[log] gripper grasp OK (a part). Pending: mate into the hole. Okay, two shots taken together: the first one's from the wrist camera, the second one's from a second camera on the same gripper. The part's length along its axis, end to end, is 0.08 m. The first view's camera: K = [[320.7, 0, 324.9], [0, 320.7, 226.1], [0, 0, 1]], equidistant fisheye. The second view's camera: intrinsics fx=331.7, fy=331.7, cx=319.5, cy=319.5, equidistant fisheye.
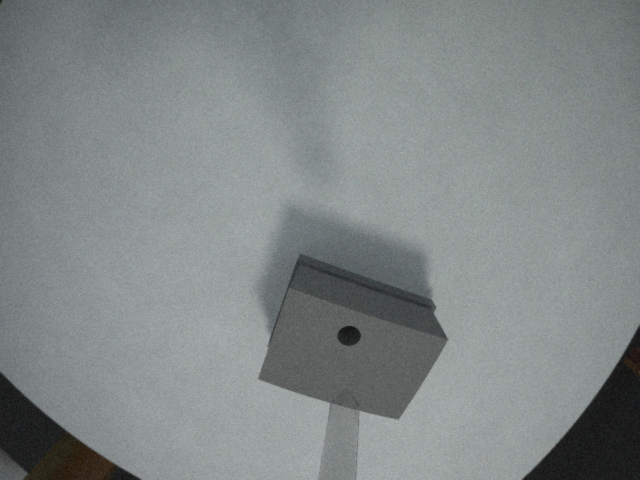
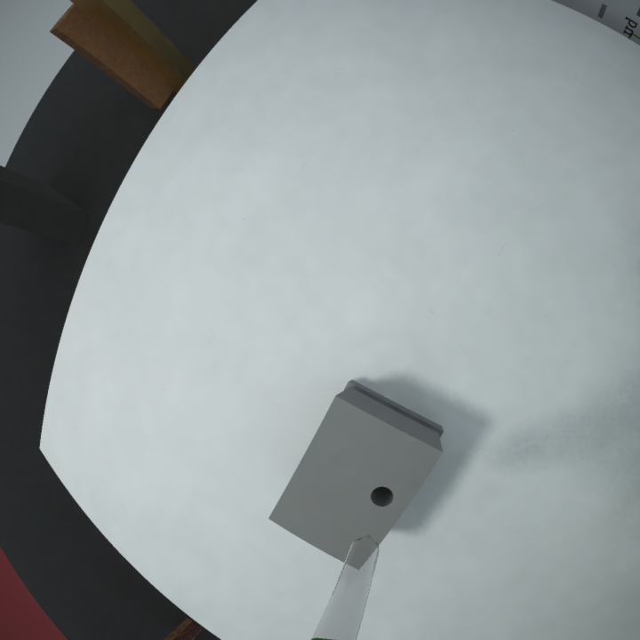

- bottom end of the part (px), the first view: x=346, y=391
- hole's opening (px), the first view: x=349, y=336
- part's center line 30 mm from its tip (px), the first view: x=340, y=449
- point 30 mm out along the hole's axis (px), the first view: x=349, y=371
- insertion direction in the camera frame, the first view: [0.06, -0.19, 0.98]
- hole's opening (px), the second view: x=382, y=496
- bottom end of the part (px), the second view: x=368, y=537
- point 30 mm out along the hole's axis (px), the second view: x=374, y=525
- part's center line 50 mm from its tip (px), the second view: x=341, y=619
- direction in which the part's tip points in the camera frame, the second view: [0.27, 0.12, 0.96]
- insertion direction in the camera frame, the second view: [0.28, 0.08, 0.96]
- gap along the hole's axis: 42.2 mm
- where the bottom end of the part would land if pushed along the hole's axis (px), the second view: x=380, y=494
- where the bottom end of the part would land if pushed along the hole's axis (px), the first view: x=346, y=337
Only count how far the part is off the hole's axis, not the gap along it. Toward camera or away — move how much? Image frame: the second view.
1.2 mm away from the camera.
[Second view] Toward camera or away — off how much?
1.2 mm toward the camera.
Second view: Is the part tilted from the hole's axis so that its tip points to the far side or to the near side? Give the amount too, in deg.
far side, 3°
